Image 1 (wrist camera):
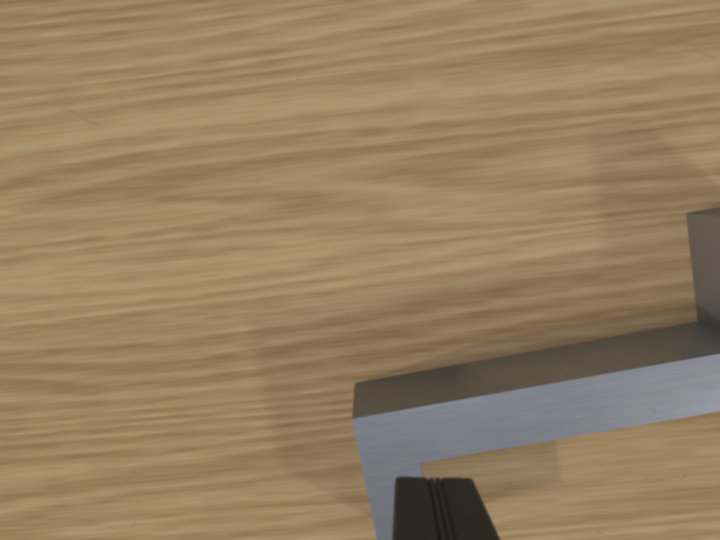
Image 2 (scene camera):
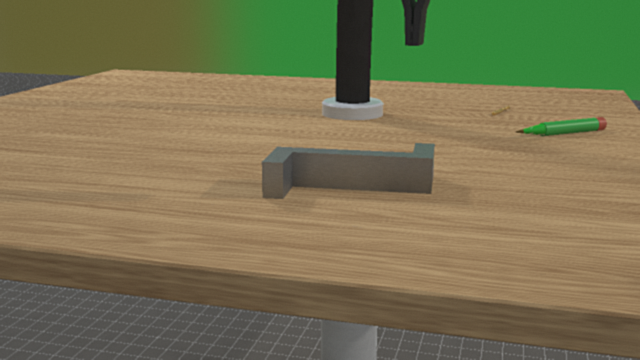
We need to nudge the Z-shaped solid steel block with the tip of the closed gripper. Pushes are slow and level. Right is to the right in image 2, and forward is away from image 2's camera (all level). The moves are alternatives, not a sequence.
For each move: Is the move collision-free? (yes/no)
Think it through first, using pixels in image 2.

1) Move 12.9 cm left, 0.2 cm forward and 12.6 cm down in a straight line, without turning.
Path of the gripper's tip: (414, 44) to (268, 182)
Height above the table: 14.2 cm to 1.6 cm
After 15.5 cm, a finger hits the Z-shaped solid steel block at (282, 163).
Answer: no

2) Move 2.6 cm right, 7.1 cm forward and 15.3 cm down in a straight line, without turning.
Path of the gripper's tip: (414, 44) to (425, 189)
Height above the table: 14.2 cm to -1.1 cm
After 12.0 cm, a finger hits the Z-shaped solid steel block at (420, 153).
Answer: no
